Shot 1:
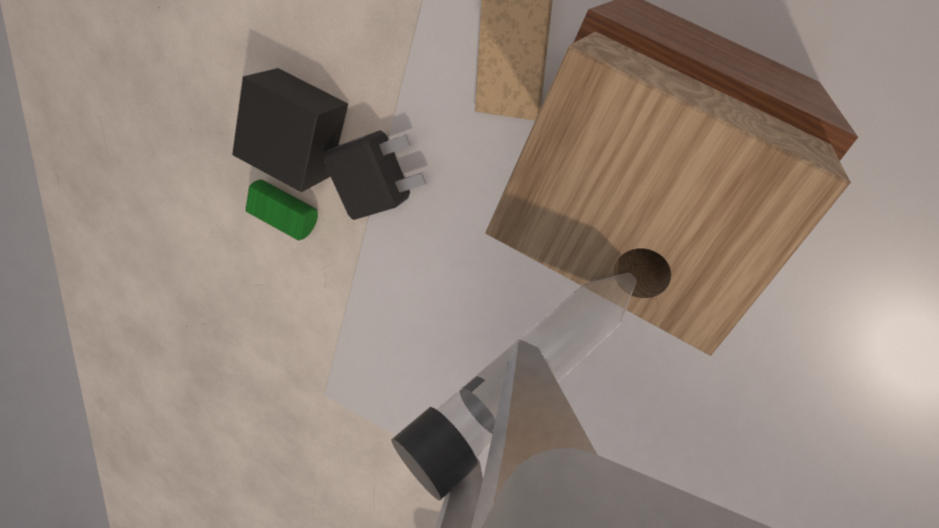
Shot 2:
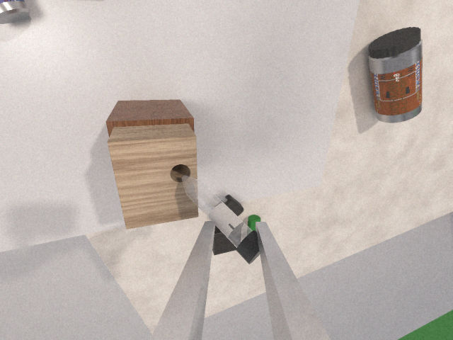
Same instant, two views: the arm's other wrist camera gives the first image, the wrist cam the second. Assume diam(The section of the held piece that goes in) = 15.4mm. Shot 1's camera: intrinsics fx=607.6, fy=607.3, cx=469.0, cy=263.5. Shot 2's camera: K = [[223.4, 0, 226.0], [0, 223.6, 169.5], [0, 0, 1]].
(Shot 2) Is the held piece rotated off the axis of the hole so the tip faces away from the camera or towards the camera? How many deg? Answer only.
Towards, 26 degrees

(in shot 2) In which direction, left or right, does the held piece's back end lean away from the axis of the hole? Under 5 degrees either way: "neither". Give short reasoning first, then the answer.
Tip at (183, 177)
50 mm back along its center line: (225, 219)
If it were straight, that would be at (194, 214)
The difference has a component of 29.8 px right
At about 1.51 px/mm, that's 29.8 / 1.51 = 19.7 mm
Its back end leans asin(19.7 / 50) = 23° that way, so its tip points left
Final answer: Right

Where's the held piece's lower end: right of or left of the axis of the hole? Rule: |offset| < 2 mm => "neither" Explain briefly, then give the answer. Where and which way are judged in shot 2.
Tip at (183, 177), hole at (180, 173)
Gap along the axis ≈ 2.4 mm
Pushed straight in, it lands at (183, 175)
Its miss has a component of 1.8 px right
Scale that way ≈ 1.25 px/mm
Offset = 1.8 / 1.25 = 1.4 mm
Final answer: neither

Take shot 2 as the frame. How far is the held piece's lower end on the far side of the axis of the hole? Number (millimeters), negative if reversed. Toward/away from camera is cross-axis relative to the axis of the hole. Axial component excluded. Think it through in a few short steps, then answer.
Shot 2: tip at (183, 177), hole at (180, 173)
Shot 1: tip at (630, 278), hole at (642, 273)
Let g be the gap along the axis, d the offset away from shot 2's camera, and s the offset to the right in shot 2
s ≈ 1.4 mm
In shot 2 it looks 3.4 mm out along the axis: 0.47 g + 0.88 d - 0.01 s = 3.4
In shot 1 it looks -2.7 mm across the axis (right is positive): -1.0 d - 0.06 s = -2.7
Solving: g = 2.4 mm, d = 2.6 mm
Final answer: 2.6
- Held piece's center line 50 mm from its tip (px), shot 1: (509, 385)
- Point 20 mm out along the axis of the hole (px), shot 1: (632, 306)
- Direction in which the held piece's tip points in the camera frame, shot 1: [0.74, -0.55, 0.39]
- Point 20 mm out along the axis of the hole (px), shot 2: (184, 185)
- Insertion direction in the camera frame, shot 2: [-0.31, -0.44, 0.84]
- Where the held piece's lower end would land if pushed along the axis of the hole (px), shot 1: (631, 274)
